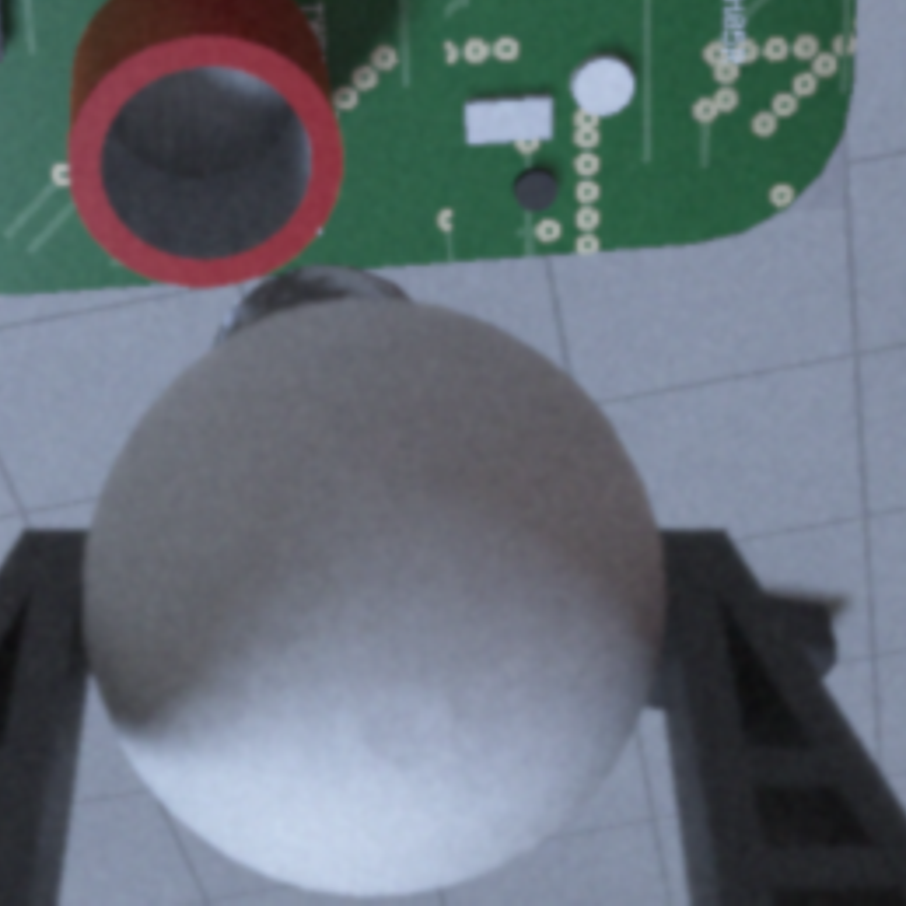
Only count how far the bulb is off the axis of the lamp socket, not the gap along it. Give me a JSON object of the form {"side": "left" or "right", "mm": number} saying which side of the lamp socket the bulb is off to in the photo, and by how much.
{"side": "right", "mm": 5.7}
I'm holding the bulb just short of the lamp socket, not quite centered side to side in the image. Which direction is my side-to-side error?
Rightward.
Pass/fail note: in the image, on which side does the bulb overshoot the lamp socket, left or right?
Right
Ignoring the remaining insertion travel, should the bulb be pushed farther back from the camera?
No.
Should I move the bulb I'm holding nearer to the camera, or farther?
I should move it nearer.
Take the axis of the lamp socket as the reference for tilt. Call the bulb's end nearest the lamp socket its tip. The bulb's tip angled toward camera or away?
away
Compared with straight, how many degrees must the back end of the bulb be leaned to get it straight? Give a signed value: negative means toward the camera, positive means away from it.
+9°
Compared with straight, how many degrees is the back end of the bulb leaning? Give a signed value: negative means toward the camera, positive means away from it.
-9°
